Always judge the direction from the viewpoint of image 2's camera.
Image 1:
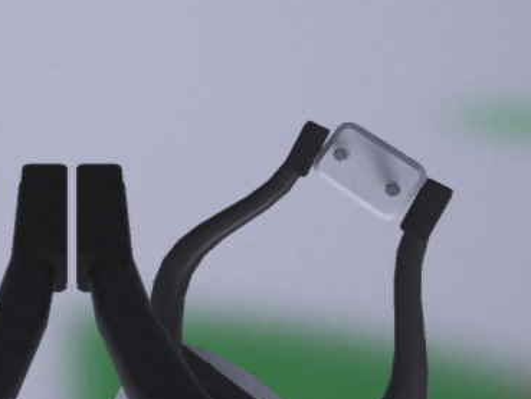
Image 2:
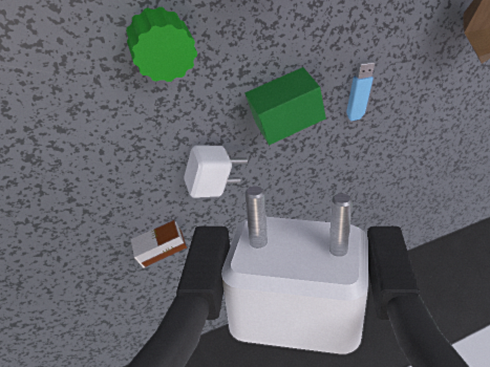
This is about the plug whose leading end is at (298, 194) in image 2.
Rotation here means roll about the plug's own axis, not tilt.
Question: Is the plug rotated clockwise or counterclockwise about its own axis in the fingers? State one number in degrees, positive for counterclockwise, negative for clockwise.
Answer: -7.8
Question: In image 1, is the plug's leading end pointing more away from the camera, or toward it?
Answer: toward
